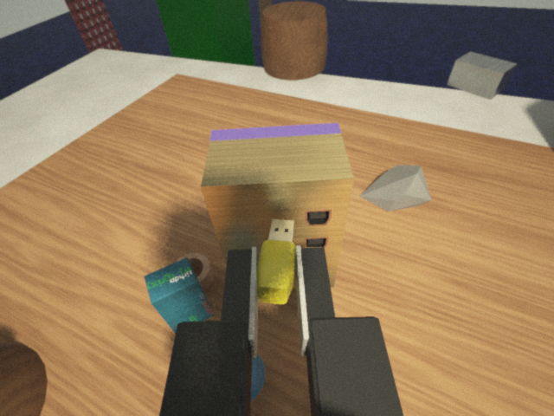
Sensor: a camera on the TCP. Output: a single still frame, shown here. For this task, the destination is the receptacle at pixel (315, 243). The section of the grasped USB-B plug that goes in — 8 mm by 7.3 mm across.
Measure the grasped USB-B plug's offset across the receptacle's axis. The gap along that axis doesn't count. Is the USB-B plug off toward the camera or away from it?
toward

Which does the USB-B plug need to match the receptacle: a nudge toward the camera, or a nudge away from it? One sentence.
It needs a nudge away from the camera.

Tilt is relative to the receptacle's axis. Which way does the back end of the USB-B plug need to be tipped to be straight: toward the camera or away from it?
The back end needs to be tipped away from the camera.

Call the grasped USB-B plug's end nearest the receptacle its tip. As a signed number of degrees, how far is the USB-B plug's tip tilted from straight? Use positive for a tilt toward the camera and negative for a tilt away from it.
-8.3°

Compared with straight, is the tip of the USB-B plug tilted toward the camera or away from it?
The tip is tilted 8.3° away from the camera.

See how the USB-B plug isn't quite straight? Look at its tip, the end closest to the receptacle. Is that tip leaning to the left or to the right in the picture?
Right

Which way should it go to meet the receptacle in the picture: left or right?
Right

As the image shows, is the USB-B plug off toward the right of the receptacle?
No

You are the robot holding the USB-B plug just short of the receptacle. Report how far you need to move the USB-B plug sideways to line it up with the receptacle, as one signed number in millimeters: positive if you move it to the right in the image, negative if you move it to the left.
+12 mm
